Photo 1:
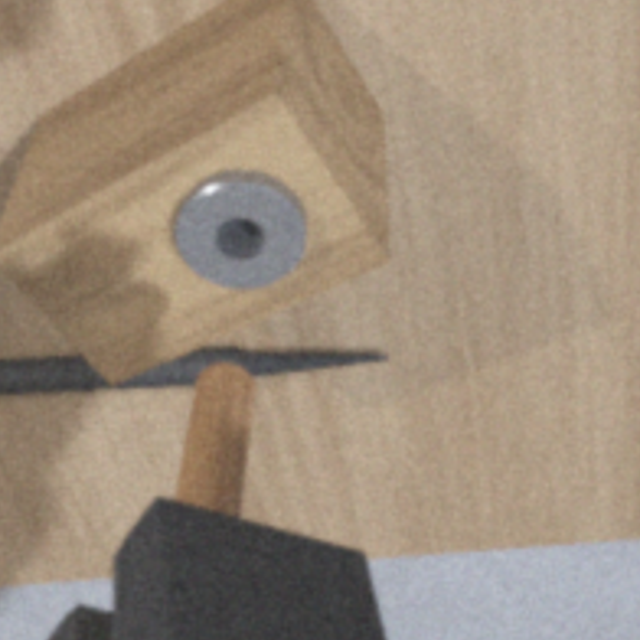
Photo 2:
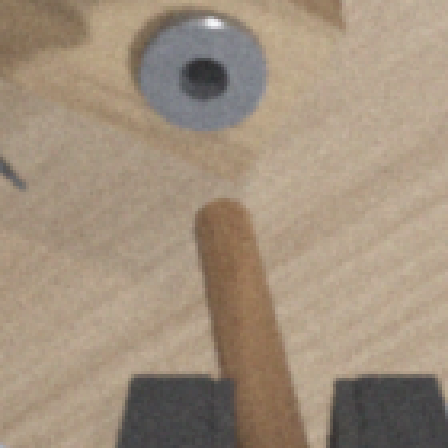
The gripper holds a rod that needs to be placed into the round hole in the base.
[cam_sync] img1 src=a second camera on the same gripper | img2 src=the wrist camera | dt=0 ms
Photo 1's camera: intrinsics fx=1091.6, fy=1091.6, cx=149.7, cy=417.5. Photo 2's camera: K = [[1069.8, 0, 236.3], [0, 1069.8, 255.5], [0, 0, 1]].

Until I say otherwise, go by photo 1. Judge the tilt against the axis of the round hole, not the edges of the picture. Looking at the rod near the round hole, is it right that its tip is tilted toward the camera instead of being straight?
No

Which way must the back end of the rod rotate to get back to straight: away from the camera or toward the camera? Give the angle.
Away from the camera, 9°

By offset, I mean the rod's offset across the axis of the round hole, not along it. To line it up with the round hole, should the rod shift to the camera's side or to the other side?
the other side

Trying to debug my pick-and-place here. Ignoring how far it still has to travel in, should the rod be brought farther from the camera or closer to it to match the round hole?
Farther
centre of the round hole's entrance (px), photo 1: [239, 239]
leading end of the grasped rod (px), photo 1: [225, 388]
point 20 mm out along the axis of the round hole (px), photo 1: [230, 320]
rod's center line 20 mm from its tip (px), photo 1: [210, 483]
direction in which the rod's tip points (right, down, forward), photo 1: [0.14, -0.59, 0.79]
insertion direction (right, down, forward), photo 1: [0.13, -0.71, 0.69]
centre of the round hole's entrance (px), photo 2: [203, 79]
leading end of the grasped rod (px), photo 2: [222, 222]
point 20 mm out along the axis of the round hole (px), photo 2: [200, 150]
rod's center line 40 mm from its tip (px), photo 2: [267, 434]
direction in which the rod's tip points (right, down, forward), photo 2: [-0.13, -0.59, 0.80]
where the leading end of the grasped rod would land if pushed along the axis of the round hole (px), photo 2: [224, 75]
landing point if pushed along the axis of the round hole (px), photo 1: [245, 221]

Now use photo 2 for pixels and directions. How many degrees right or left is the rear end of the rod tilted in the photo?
7° right.
